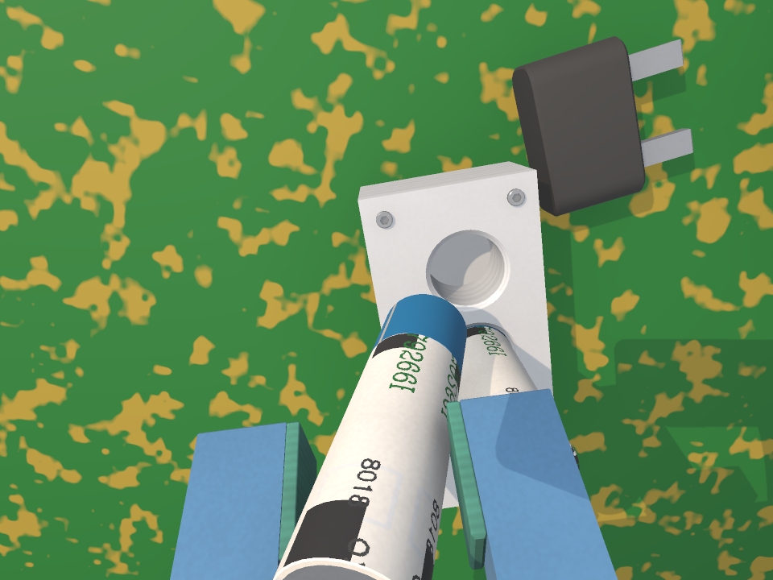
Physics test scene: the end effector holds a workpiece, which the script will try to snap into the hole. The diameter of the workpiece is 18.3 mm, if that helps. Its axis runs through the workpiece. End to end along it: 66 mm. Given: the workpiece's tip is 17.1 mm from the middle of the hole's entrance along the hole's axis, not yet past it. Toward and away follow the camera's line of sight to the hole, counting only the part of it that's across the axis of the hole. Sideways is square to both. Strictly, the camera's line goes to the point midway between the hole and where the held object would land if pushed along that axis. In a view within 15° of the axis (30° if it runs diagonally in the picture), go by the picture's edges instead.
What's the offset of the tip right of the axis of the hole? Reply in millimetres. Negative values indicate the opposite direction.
-14.4

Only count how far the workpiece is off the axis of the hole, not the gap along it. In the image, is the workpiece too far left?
Yes

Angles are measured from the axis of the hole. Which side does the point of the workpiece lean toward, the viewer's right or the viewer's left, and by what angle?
The viewer's right, 15.5°

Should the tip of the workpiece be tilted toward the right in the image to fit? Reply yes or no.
no

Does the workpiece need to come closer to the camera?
Yes.

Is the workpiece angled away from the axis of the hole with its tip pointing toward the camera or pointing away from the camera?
Toward

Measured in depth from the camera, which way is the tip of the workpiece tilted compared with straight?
Toward the camera

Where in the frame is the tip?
(425, 330)

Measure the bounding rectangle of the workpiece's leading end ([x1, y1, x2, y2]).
[385, 293, 467, 364]

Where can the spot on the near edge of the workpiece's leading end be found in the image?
(410, 295)

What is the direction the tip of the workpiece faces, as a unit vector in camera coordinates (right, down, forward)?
[0.21, -0.43, 0.88]

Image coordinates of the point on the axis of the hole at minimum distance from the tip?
(481, 293)

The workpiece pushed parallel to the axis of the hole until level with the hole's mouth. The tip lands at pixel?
(419, 304)

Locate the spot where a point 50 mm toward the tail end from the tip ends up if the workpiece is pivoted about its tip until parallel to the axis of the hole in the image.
(461, 475)

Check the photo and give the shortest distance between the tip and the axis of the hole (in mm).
14.7 mm
